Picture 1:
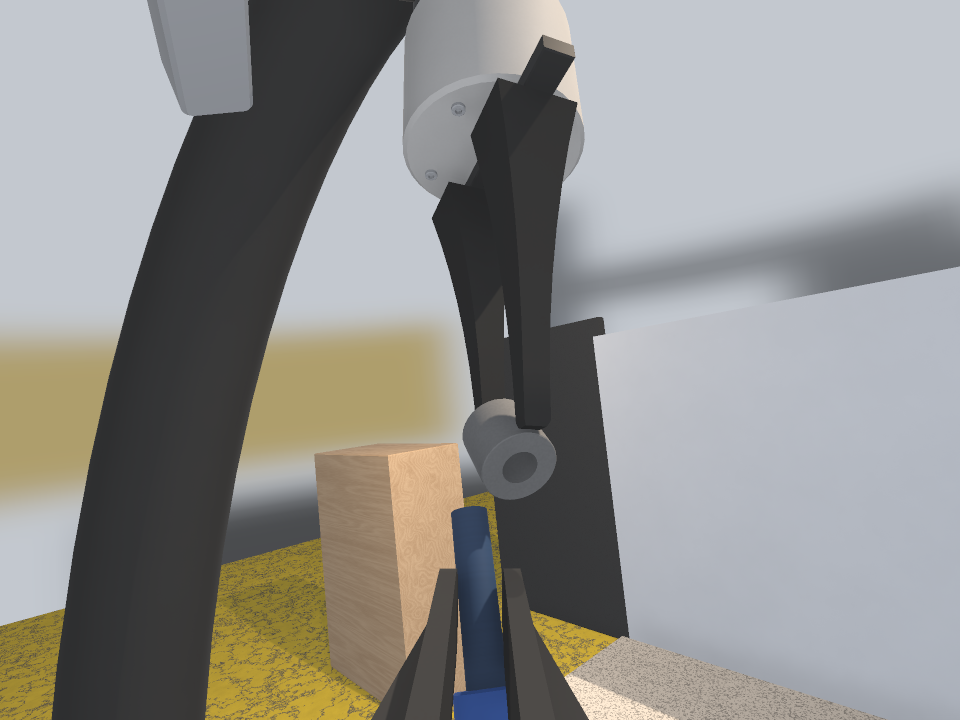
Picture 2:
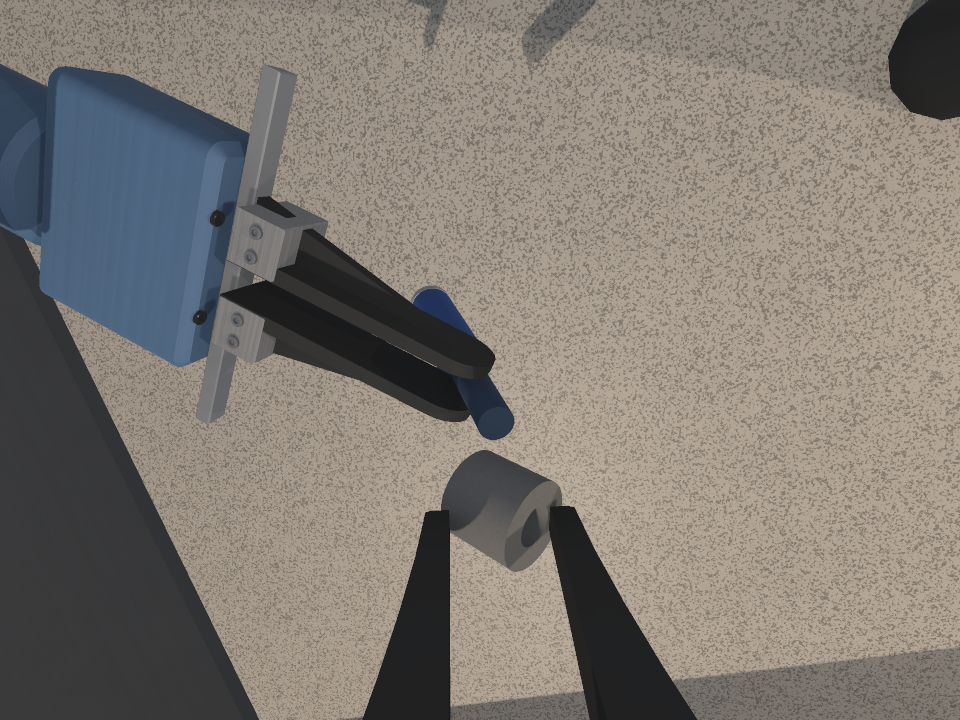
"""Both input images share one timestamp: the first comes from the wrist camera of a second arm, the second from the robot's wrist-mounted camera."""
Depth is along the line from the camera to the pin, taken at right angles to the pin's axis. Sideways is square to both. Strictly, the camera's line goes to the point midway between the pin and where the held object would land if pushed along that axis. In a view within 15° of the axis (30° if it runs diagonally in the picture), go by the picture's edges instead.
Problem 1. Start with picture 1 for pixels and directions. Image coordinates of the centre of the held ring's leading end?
[520, 467]
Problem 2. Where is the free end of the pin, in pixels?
[469, 511]
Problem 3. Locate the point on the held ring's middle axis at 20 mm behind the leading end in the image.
[497, 431]
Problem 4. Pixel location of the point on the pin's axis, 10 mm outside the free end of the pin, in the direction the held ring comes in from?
[465, 477]
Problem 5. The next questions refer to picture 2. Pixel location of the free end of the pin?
[496, 423]
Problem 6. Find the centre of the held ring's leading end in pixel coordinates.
[471, 491]
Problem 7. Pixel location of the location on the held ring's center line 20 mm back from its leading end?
[532, 525]
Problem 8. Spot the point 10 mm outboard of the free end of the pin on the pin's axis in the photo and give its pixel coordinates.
[507, 443]
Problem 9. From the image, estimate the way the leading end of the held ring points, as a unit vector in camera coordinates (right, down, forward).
[-0.75, -0.27, 0.60]
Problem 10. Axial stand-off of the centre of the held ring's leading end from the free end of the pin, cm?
0.96 cm
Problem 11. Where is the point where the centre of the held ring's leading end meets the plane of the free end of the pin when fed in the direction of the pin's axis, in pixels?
[462, 470]
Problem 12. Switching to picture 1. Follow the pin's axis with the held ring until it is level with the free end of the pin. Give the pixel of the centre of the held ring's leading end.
[525, 500]
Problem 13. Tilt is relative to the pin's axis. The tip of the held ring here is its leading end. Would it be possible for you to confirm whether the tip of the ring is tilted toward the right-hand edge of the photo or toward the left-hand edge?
It is tilted toward the right-hand edge.
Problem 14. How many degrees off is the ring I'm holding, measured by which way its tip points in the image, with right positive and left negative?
13.5°
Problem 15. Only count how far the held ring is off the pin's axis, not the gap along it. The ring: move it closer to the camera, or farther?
Farther
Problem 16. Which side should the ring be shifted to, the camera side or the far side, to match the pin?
The far side, 3.3 mm.
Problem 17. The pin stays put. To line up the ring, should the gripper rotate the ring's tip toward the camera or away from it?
Rotate the tip 31.4° away from the camera.
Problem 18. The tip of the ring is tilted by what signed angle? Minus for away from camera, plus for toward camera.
+31.4°
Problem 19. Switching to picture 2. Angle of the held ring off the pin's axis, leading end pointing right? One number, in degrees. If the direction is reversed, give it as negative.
-31.6
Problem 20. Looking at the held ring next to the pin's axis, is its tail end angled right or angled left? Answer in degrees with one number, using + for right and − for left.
+31.6
